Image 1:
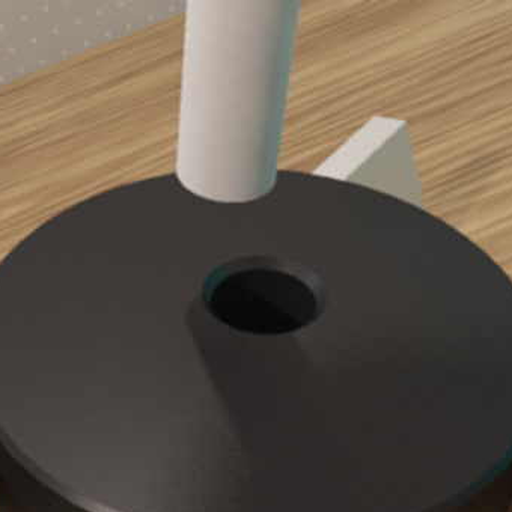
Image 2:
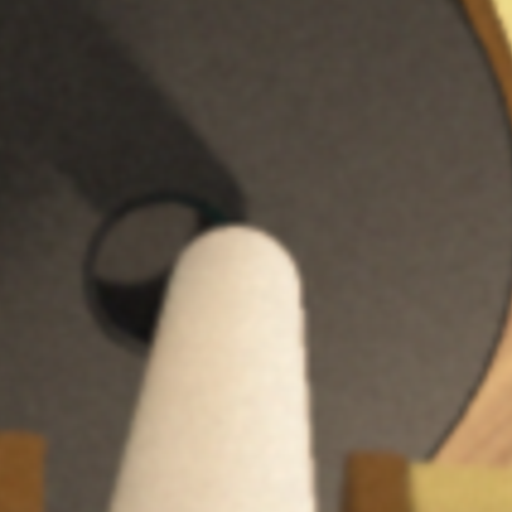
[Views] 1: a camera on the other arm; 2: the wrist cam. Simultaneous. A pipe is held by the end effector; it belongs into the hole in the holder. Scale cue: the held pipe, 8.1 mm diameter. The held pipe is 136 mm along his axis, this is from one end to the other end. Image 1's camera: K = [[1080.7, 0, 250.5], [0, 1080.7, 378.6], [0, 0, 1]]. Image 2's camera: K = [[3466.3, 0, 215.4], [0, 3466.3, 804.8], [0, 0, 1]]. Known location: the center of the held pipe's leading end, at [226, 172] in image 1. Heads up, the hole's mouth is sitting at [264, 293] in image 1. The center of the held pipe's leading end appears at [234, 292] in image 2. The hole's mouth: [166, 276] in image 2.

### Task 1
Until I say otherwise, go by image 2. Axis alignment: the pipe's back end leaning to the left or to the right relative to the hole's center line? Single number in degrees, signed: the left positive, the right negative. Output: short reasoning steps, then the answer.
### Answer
Tip at [234, 292]
50 mm back along its center line: [223, 408]
If it were straight, that would be at [288, 408]
The difference has a component of 64.5 px to the left
At about 20.62 px/mm, that's 64.5 / 20.62 = 3.1 mm
Its back end leans asin(3.1 / 50) = 4° that way, so its tip points to the right
Answer: 4
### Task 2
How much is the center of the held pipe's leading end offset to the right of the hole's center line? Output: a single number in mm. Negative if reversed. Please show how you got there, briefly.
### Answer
Tip at [234, 292], hole at [166, 276]
Gap along the axis ≈ 11.3 mm
Pushed straight in, it lands at [225, 273]
Its miss has a component of 59.6 px to the right
Scale that way ≈ 15.26 px/mm
Offset = 59.6 / 15.26 = 3.9 mm
Answer: 3.9
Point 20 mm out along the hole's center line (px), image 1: [278, 84]
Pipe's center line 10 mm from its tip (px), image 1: [238, 60]
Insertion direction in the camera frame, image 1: [-0.04, 0.73, 0.68]
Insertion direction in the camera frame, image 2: [-0.05, -0.26, 0.97]
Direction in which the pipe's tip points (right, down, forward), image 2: [0.02, -0.25, 0.97]
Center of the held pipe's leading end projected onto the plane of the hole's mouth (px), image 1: [222, 282]
